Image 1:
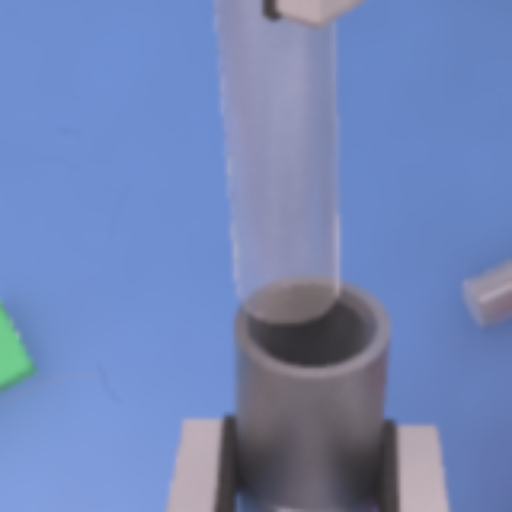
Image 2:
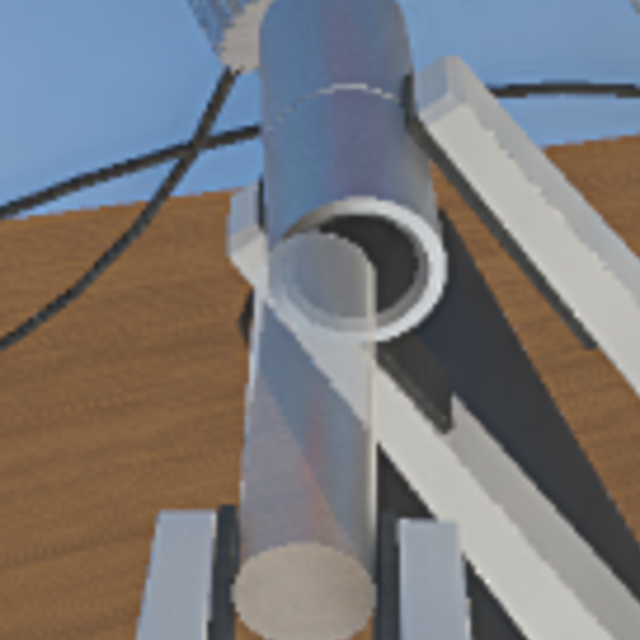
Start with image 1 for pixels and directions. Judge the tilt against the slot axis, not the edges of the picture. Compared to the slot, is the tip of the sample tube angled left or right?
Right.
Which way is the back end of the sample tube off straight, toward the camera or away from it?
Away from the camera, by 2°.
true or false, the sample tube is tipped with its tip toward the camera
true
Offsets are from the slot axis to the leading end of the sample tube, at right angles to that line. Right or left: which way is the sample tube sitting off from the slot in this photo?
left
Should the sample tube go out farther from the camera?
No
